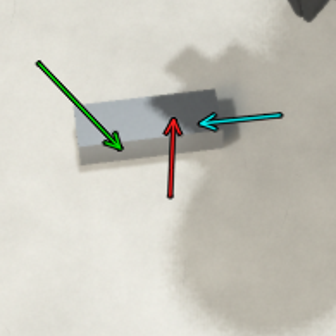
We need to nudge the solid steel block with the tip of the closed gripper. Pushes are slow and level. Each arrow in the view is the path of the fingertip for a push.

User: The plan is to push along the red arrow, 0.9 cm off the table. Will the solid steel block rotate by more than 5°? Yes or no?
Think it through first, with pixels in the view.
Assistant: The push goes from (170, 196) to (173, 119).
In the view, it goes mostly up.
The center of mass is at (148, 126).
The push's line passes right of the center of mass.
Pushing up, right of the center of mass, turns it counterclockwise.
Answer: Yes
